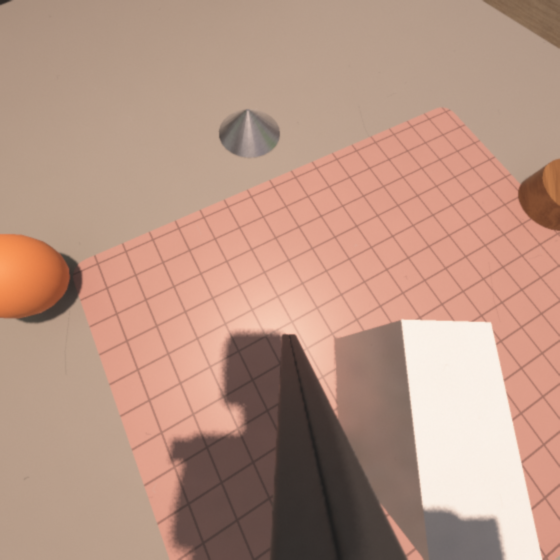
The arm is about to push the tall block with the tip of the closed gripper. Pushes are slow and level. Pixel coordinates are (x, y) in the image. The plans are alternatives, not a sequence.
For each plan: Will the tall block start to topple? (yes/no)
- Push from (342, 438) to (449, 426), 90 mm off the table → yes
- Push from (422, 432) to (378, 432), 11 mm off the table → no
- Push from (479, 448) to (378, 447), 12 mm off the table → no
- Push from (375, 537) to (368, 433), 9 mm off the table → no
